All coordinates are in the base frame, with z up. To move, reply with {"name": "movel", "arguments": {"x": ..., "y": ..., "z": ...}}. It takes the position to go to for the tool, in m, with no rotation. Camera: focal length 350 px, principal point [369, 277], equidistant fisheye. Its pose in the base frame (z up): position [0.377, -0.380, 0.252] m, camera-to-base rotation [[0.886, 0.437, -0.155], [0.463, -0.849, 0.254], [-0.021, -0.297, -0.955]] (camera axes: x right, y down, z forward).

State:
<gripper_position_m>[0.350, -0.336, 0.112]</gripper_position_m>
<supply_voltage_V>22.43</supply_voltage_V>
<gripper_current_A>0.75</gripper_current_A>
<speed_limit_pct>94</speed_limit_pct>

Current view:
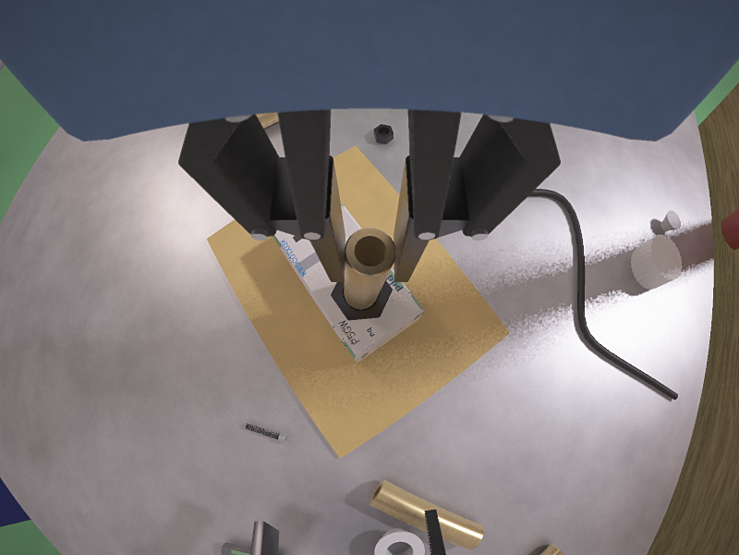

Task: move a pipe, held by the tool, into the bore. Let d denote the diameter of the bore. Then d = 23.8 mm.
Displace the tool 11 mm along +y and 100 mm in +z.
{"name": "movel", "arguments": {"x": 0.350, "y": -0.325, "z": 0.212}}

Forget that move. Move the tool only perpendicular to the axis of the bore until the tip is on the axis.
{"name": "movel", "arguments": {"x": 0.350, "y": -0.335, "z": 0.112}}
